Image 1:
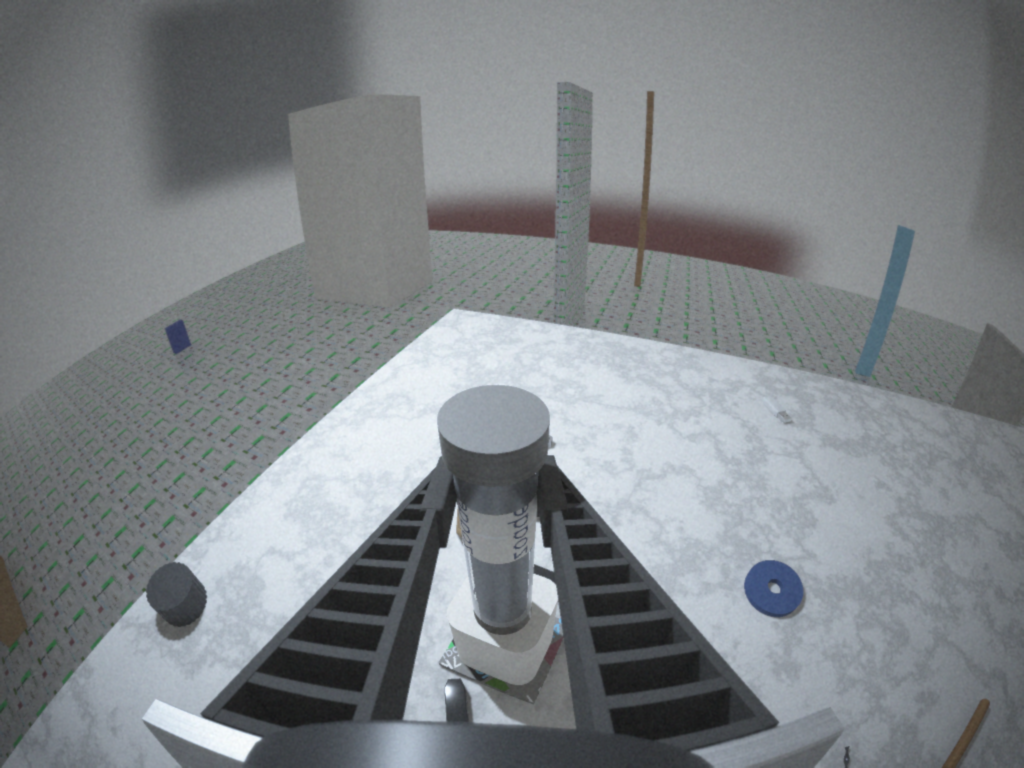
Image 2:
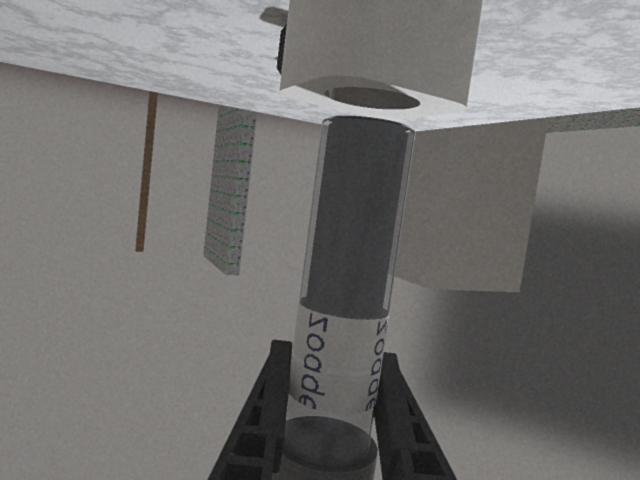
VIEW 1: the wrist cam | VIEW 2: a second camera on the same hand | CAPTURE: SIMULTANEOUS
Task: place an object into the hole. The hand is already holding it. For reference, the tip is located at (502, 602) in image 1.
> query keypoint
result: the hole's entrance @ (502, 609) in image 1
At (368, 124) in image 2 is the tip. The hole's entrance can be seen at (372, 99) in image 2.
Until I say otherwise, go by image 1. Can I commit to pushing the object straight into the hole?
Yes. It's lined up and straight, so slide it straight in.
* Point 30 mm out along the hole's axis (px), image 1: (500, 579)
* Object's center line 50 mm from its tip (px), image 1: (499, 544)
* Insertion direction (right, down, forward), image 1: [0.01, 0.84, 0.54]
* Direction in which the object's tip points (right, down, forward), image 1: [0.01, 0.84, 0.54]
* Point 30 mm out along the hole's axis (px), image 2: (359, 197)
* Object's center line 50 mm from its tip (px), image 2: (346, 284)
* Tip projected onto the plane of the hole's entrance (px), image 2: (372, 99)
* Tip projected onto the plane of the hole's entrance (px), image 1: (502, 609)
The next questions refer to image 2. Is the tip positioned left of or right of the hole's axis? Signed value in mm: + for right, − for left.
0
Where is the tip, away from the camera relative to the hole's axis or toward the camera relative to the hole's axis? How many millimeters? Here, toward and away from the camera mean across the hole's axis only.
0 mm
